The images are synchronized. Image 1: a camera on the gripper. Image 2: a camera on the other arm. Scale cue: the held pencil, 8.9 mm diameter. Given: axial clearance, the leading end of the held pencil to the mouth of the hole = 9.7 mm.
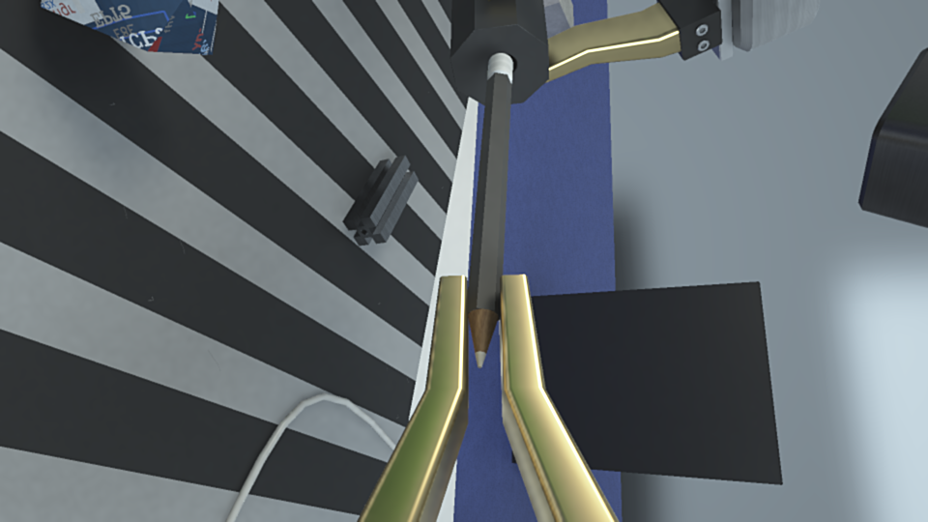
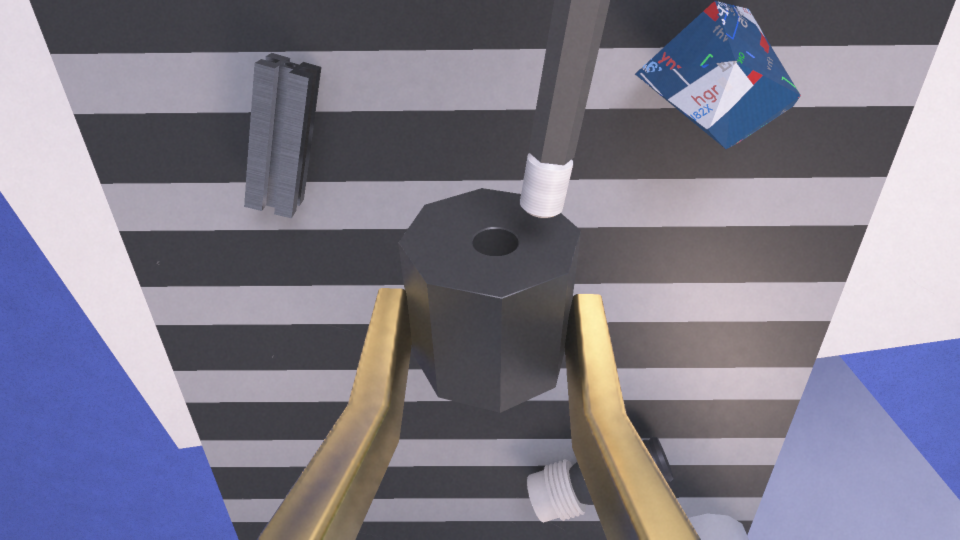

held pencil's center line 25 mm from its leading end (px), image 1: (497, 105)
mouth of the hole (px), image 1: (504, 65)
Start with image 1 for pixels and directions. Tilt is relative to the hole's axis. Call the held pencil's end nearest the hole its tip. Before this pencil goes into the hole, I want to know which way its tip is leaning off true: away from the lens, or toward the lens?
Away from the lens
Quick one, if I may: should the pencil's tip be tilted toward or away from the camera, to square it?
Toward
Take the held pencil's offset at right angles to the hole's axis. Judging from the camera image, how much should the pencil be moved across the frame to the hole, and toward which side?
1.2 mm toward the right
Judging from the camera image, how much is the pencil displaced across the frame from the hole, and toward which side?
1.2 mm toward the left
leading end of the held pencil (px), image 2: (540, 208)
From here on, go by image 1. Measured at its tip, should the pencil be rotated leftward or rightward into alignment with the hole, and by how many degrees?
Leftward, 4°
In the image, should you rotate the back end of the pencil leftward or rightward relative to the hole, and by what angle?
Rightward, 4°
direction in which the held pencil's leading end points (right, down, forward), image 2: [-0.10, 0.78, 0.62]
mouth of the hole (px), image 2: (495, 241)
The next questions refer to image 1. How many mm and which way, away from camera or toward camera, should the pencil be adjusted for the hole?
9.3 mm away from the camera.
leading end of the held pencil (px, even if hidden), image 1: (500, 62)
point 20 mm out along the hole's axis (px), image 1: (505, 101)
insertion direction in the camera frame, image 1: [0.01, -0.86, 0.52]
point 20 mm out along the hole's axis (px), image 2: (495, 159)
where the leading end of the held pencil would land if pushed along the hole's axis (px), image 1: (500, 45)
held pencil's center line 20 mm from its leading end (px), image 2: (558, 116)
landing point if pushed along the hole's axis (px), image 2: (538, 246)
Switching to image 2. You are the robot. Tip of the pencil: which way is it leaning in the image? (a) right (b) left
b
